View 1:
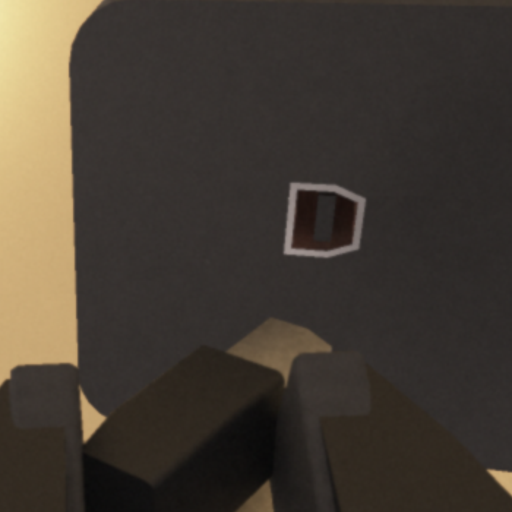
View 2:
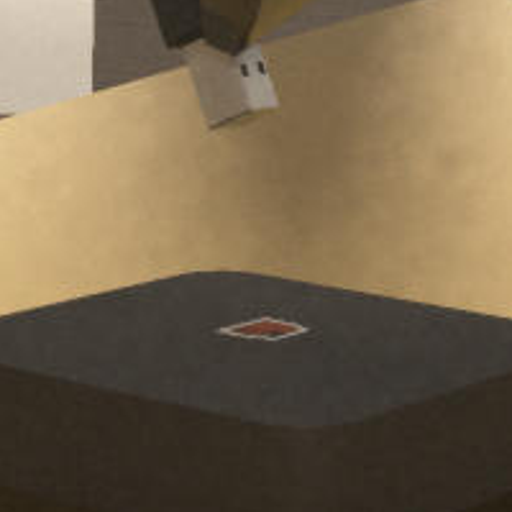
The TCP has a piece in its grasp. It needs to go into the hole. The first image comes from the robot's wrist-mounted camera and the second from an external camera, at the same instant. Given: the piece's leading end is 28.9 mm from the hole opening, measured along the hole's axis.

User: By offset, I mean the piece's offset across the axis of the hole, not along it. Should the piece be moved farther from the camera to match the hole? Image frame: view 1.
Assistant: No
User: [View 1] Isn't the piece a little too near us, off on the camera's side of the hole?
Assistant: No
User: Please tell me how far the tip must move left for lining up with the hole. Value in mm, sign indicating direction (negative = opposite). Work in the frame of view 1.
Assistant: -1.1
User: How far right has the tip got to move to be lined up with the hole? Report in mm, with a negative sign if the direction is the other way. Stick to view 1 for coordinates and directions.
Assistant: +1.1
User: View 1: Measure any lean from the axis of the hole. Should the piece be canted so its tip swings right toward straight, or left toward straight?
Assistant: Left
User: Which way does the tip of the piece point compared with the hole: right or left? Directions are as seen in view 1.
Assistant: Right
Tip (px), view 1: [299, 358]
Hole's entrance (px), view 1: [324, 221]
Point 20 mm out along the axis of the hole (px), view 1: [316, 295]
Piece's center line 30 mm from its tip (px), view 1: [134, 497]
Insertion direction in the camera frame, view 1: [0.26, -0.54, 0.80]
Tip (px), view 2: [246, 118]
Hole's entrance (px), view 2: [266, 329]
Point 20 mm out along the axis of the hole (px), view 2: [267, 182]
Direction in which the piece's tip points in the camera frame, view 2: [0.32, 0.92, -0.23]
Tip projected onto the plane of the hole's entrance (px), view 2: [245, 332]
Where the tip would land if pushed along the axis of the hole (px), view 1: [313, 241]
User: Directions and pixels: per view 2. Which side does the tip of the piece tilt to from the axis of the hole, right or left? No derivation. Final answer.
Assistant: Right
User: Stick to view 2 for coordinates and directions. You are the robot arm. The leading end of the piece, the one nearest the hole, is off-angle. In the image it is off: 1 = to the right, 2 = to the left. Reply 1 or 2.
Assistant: 1
